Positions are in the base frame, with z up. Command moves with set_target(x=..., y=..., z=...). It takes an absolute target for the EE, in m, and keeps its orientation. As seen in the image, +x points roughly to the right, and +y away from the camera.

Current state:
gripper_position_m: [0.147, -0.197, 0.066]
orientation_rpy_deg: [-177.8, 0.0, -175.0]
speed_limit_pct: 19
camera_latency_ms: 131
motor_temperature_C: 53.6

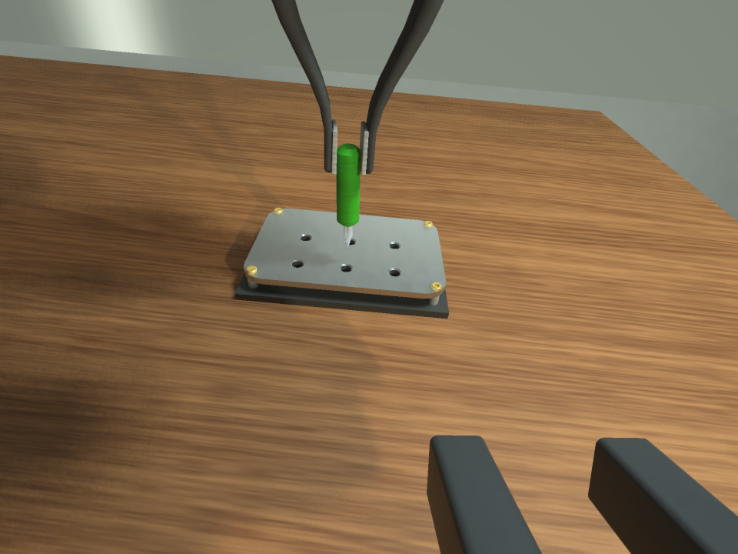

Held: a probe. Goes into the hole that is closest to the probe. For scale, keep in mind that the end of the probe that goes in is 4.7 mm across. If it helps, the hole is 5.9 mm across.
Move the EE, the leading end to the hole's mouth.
set_target(x=0.147, y=-0.201, z=0.055)
